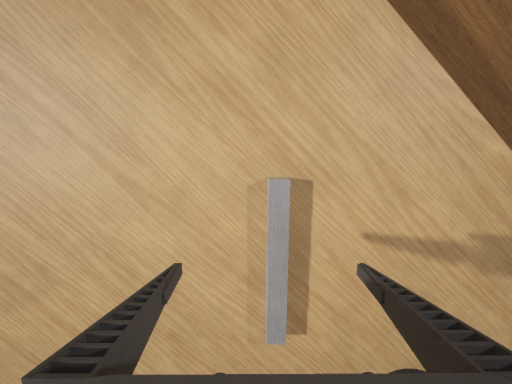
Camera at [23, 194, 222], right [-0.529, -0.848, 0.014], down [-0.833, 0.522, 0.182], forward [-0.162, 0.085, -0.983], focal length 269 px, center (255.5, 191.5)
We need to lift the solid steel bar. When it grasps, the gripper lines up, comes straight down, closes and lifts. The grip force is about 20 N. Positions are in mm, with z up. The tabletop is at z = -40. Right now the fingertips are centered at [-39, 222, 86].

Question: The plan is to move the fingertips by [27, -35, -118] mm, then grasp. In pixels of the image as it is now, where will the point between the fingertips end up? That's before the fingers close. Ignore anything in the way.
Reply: [278, 170]

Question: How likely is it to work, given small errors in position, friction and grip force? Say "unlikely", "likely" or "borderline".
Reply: unlikely
